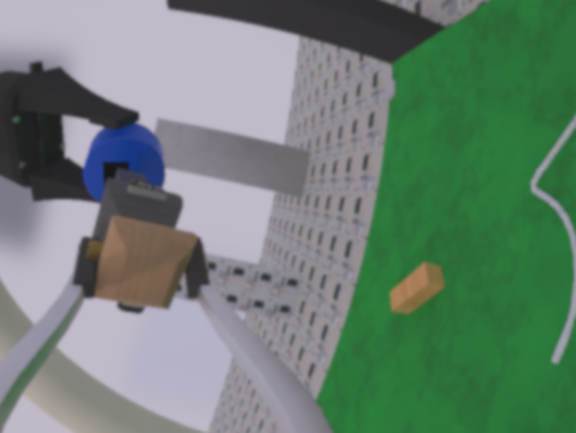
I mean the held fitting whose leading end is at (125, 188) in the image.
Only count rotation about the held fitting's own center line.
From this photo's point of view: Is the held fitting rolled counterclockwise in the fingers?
no
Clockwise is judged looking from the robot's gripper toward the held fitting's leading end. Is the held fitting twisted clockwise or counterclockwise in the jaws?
clockwise
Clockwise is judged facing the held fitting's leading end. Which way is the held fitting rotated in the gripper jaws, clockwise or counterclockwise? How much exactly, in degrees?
counterclockwise, 16.3°
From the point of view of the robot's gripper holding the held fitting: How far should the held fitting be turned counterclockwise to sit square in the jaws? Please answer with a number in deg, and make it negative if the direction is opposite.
16.3
